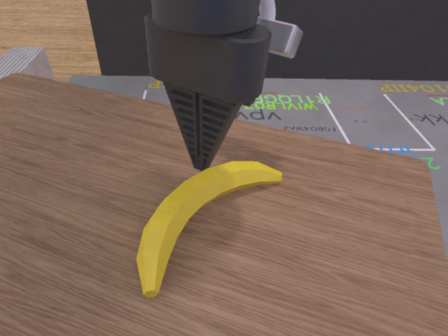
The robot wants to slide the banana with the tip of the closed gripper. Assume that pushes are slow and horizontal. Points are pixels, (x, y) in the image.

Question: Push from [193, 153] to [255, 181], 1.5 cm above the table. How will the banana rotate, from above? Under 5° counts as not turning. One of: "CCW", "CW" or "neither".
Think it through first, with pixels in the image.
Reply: In the image, it goes mostly right.
The center of mass is at [199, 201].
The push's line passes above the center of mass.
Pushing right, above the center of mass, turns it clockwise.
Answer: CW
